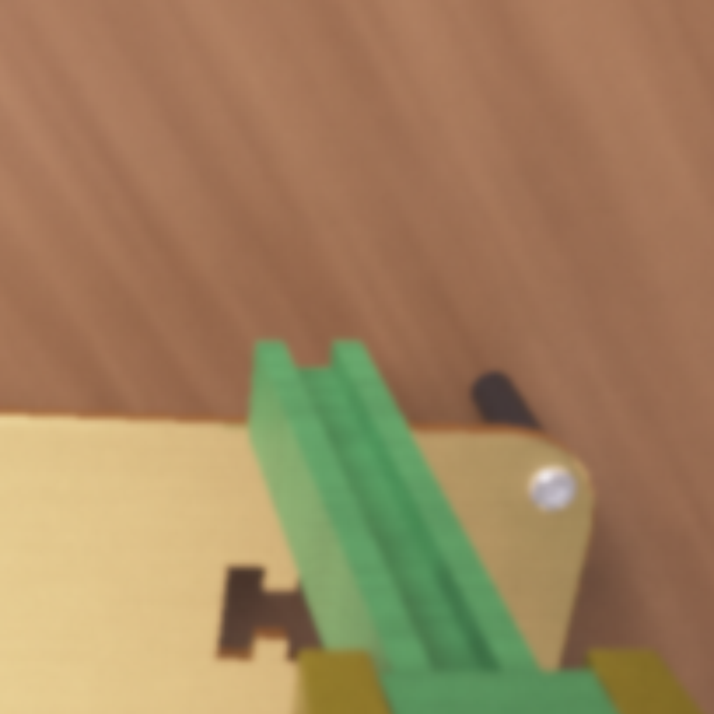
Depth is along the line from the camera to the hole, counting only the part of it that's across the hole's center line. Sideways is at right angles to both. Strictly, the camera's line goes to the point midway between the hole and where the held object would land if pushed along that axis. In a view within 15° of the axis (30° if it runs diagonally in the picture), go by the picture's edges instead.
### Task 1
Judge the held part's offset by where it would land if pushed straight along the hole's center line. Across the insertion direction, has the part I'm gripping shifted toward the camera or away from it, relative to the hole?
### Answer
It has shifted toward the camera.
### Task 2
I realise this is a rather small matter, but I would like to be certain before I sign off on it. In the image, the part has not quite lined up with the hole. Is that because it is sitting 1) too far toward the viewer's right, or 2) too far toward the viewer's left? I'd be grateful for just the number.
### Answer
1
